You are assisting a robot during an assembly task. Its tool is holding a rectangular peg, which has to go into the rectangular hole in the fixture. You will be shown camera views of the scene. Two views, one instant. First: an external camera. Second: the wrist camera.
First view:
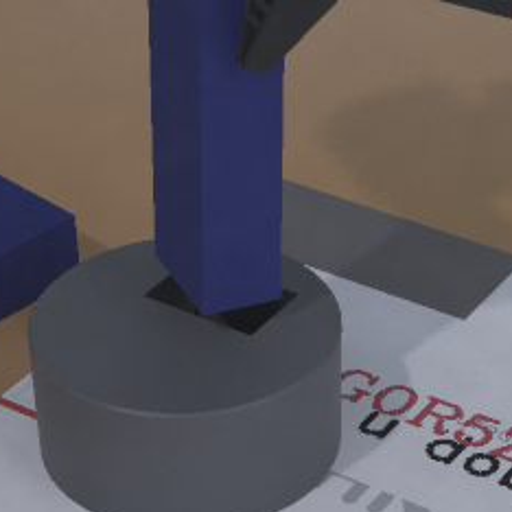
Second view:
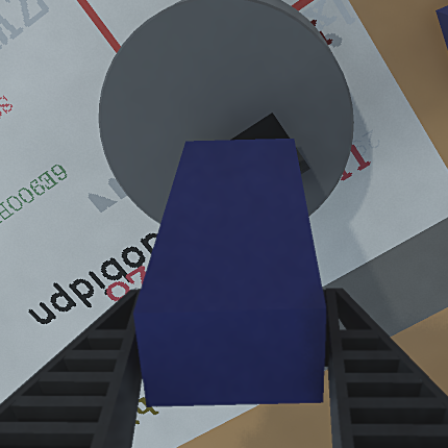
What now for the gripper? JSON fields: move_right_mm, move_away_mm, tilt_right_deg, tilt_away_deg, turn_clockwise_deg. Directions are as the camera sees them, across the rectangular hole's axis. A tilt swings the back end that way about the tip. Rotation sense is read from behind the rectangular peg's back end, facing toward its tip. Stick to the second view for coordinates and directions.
{"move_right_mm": 2.0, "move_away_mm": 1.3, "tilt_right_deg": -2, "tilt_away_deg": -2, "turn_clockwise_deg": -33}
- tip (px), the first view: [216, 276]
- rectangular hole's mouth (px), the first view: [220, 295]
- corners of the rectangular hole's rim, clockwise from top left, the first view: [143, 295], [192, 256], [298, 294], [251, 335]
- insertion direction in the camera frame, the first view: [0.01, 0.76, 0.65]
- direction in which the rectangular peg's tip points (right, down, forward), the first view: [-0.01, 0.79, 0.61]
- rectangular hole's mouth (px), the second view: [247, 168]
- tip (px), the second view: [241, 172]
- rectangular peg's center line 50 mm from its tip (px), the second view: [237, 247]
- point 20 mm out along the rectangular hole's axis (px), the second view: [244, 190]
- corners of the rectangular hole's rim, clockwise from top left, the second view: [185, 169], [272, 112], [310, 168], [224, 221]
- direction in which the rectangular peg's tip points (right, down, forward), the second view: [-0.01, -0.43, 0.90]
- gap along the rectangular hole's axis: 7.7 mm
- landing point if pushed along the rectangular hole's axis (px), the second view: [242, 164]
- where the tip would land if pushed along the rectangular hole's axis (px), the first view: [217, 299]
